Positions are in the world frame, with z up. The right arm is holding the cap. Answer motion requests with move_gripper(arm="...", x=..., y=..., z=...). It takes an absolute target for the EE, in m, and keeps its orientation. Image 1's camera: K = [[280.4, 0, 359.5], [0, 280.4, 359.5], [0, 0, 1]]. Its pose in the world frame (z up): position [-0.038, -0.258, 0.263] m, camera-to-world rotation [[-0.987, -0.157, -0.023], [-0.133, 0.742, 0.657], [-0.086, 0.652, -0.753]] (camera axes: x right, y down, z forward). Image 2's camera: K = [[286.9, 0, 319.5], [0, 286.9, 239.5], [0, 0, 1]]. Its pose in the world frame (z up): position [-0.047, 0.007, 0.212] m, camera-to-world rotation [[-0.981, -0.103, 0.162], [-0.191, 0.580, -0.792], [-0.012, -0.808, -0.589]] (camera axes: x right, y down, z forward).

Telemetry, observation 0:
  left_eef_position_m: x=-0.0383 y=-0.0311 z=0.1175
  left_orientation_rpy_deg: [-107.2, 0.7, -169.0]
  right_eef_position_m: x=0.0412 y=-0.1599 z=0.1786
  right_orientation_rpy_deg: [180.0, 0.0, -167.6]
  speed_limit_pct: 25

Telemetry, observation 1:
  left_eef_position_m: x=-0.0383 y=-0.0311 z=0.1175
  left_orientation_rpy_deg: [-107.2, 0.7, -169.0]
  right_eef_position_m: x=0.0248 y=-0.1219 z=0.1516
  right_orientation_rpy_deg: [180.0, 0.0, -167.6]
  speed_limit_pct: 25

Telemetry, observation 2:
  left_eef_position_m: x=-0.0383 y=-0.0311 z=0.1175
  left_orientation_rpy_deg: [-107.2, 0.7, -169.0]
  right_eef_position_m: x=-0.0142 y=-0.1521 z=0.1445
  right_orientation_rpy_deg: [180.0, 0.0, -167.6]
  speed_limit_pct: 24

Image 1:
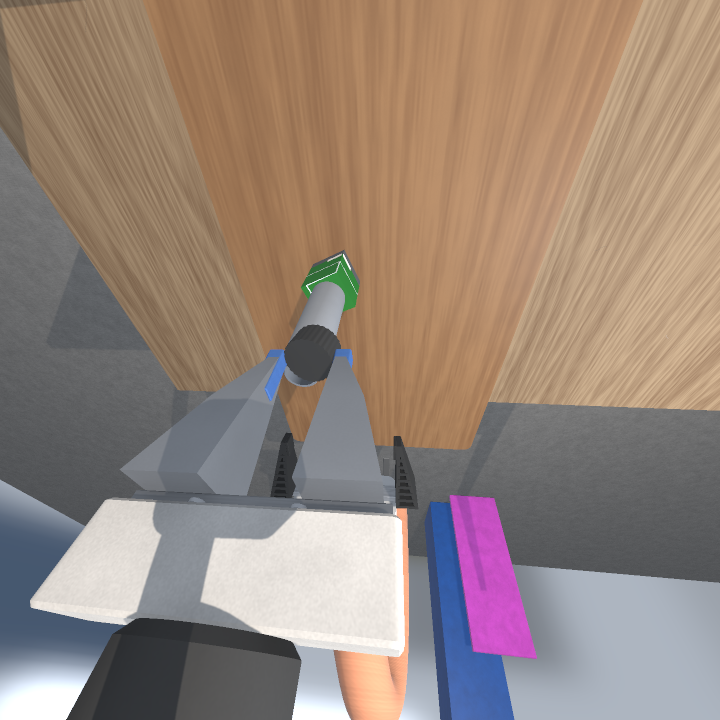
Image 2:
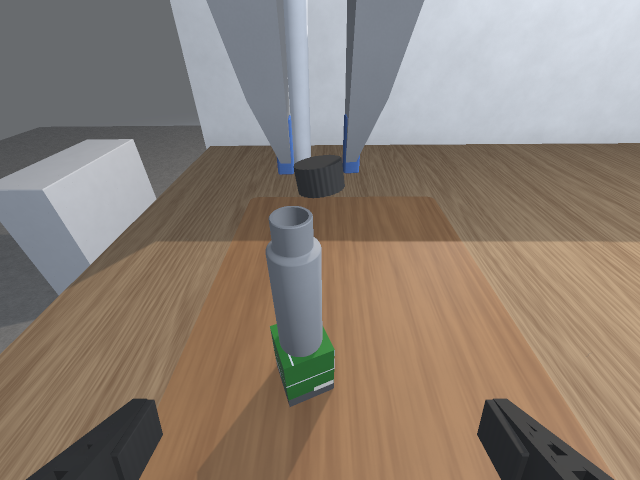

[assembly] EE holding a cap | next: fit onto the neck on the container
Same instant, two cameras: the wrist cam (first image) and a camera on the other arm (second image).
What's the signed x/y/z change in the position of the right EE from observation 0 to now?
x=-0.0554 y=0.0078 z=-0.0341
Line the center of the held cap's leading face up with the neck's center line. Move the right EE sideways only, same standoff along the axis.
move_gripper(arm="right", x=-0.0029, y=-0.1221, z=0.1445)
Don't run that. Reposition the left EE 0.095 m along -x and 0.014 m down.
move_gripper(arm="left", x=-0.1333, y=-0.0311, z=0.1035)
